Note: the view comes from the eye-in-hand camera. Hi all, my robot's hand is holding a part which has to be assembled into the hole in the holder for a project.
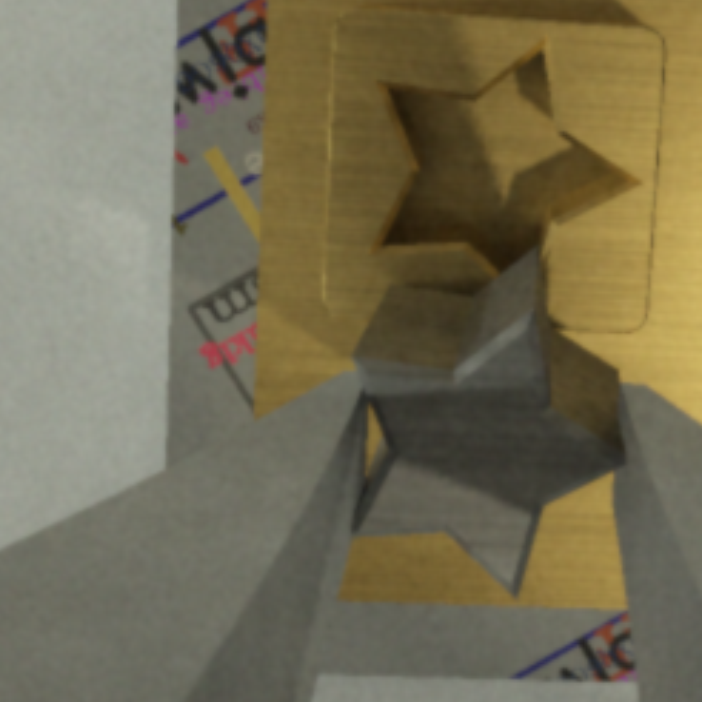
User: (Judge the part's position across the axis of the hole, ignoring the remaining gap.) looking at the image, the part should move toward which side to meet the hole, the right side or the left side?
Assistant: the right side
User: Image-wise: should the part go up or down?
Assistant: Up
